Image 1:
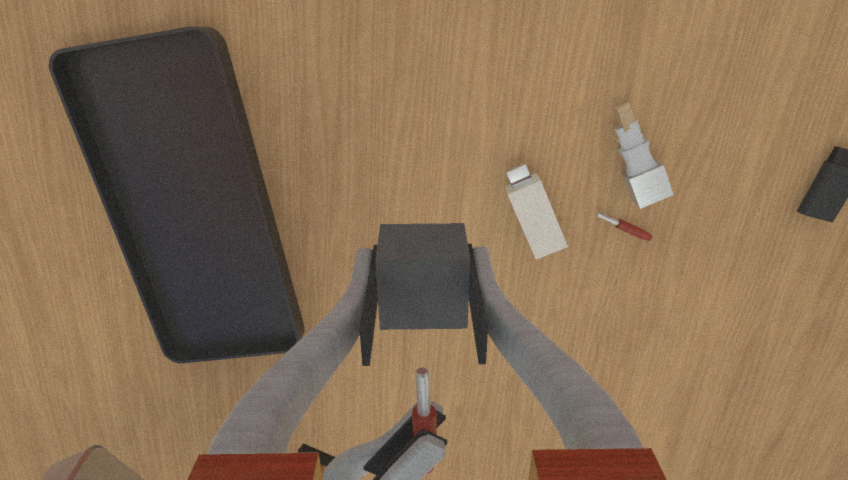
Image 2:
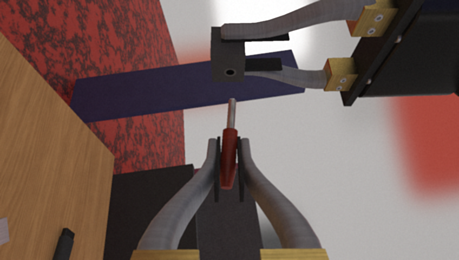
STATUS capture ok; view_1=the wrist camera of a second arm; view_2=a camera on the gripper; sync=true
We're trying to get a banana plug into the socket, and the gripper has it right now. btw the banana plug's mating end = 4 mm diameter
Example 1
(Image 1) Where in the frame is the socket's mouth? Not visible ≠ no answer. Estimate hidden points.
(432, 310)
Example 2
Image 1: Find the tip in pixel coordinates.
(422, 371)
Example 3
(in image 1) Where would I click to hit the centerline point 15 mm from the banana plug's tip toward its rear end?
(423, 405)
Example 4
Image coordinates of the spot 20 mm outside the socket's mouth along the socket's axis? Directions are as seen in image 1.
(432, 366)
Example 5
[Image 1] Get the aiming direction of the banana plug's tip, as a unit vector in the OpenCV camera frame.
[-0.03, -0.84, -0.55]
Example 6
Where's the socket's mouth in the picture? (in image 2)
(230, 72)
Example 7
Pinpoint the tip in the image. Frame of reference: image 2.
(232, 99)
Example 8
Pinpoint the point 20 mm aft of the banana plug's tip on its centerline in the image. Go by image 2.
(230, 134)
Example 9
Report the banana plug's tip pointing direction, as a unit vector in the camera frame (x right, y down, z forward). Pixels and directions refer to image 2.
[0.06, -0.89, 0.45]
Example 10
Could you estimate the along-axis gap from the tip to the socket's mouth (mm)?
20.5 mm
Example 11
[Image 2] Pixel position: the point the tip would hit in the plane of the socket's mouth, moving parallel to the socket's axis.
(232, 68)
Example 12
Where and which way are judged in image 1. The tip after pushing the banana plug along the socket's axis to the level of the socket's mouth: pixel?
(421, 312)
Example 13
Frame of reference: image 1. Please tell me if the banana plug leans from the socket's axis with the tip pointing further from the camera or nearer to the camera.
Nearer
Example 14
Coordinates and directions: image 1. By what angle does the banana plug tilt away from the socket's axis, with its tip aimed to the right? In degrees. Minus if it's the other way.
-1
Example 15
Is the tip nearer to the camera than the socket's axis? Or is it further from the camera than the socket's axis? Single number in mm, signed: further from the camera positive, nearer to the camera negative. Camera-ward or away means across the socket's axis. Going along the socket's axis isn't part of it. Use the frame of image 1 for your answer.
-1.1
